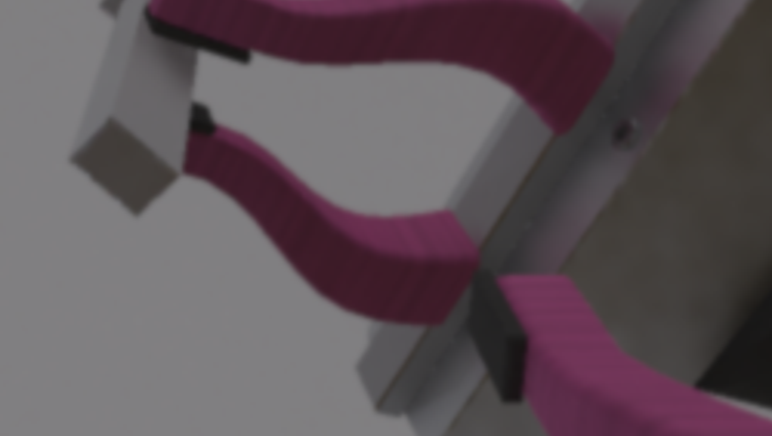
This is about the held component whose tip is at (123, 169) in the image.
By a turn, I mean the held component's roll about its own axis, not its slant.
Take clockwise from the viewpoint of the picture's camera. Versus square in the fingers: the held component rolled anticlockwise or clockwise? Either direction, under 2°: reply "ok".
Clockwise
